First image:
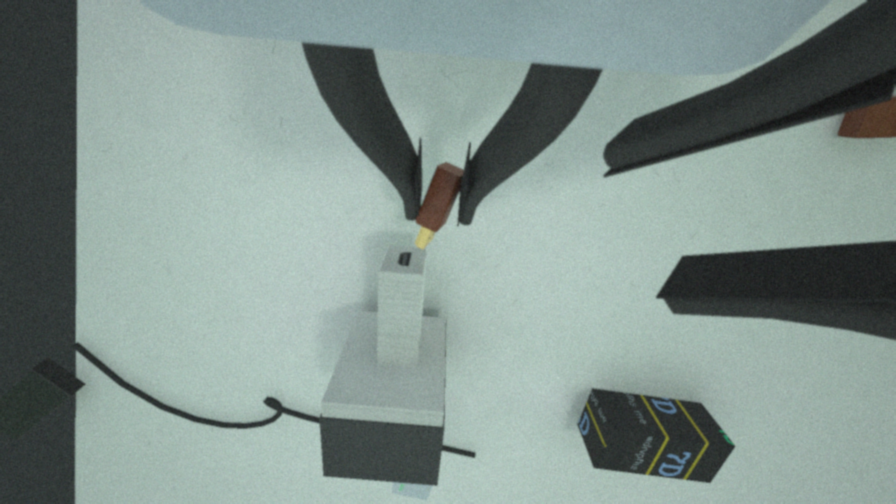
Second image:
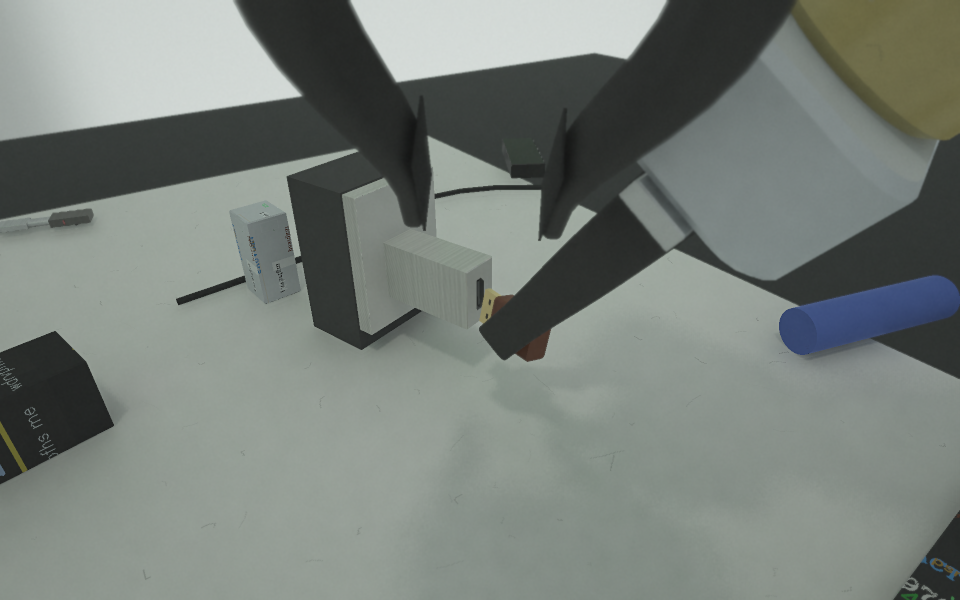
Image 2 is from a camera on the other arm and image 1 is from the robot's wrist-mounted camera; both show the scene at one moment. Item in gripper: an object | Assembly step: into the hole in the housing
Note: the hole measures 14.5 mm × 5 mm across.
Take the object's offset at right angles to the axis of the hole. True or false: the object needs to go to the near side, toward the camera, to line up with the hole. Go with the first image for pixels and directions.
False
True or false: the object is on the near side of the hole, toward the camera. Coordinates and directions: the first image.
True
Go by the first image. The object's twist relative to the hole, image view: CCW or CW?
CW
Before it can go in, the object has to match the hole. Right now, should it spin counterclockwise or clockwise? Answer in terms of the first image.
counterclockwise
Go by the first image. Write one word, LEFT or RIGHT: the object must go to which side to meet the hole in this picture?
LEFT
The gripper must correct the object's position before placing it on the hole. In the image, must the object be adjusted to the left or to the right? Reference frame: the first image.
To the left
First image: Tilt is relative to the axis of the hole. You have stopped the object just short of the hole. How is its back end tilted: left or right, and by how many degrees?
Right, 17°
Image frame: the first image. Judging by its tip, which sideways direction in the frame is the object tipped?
Left
